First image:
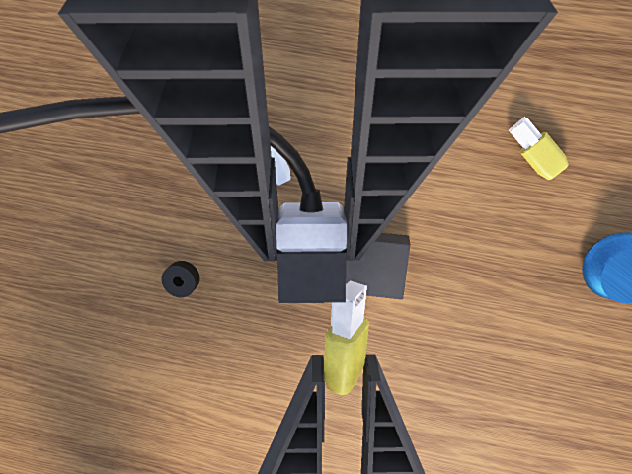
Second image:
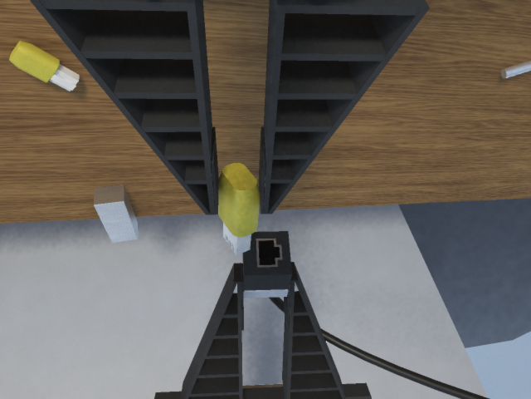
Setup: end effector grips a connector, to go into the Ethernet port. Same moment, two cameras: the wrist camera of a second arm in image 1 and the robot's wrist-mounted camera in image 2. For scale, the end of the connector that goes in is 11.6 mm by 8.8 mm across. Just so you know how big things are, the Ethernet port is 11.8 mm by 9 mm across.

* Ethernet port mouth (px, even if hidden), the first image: (312, 289)
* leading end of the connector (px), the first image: (351, 290)
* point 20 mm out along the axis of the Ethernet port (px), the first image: (312, 343)
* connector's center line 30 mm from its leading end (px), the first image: (345, 361)
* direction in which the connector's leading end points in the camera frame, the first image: [0.04, -0.89, -0.45]
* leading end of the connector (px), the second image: (236, 243)
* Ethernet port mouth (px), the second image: (266, 252)
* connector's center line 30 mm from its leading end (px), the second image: (238, 194)
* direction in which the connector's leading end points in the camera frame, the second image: [-0.08, 0.68, 0.73]
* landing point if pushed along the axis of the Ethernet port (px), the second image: (236, 245)
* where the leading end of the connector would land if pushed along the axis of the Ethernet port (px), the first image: (351, 284)

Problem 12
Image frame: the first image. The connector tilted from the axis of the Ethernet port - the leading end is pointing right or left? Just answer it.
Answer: right

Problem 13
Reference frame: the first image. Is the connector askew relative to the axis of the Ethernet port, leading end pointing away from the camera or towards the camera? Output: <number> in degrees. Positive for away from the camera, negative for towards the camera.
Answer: -9

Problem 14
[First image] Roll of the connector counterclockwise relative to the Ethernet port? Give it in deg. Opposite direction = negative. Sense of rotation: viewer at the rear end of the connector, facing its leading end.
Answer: 29

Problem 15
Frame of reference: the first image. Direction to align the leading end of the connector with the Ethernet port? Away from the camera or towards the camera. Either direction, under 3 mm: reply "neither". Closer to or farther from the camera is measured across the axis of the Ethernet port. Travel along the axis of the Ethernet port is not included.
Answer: towards

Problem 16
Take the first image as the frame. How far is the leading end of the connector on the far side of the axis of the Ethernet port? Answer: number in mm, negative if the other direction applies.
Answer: 4.1
